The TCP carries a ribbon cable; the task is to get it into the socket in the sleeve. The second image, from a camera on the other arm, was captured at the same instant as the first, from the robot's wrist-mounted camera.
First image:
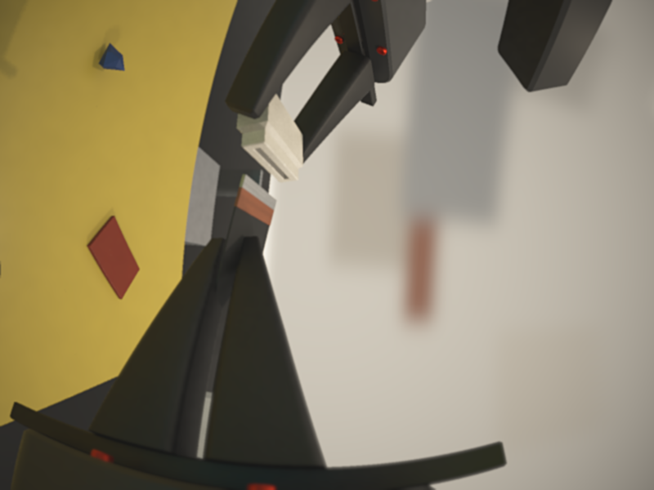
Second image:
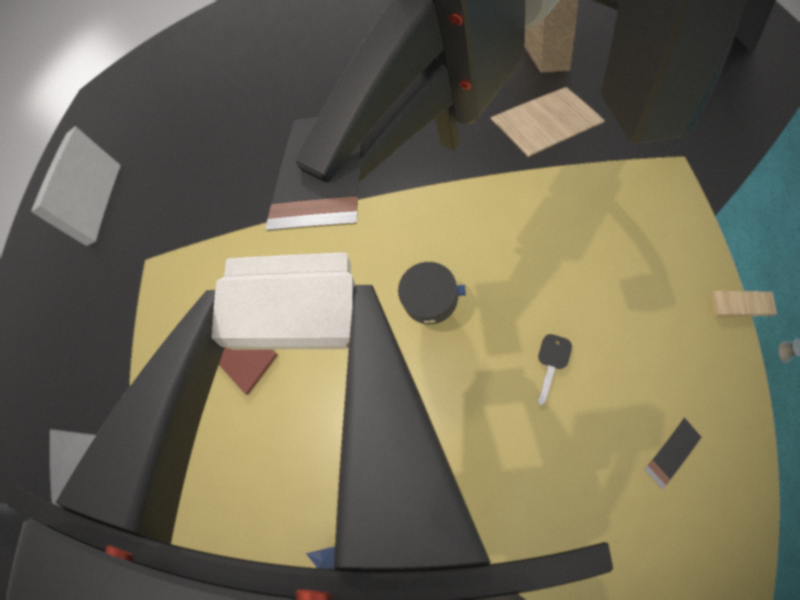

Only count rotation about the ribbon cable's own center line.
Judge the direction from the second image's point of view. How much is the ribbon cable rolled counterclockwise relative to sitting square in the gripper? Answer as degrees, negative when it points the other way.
-11
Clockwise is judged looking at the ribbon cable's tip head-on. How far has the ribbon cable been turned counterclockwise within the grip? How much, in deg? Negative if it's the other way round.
-11
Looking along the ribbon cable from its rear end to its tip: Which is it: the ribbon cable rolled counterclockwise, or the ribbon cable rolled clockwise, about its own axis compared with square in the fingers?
Counterclockwise
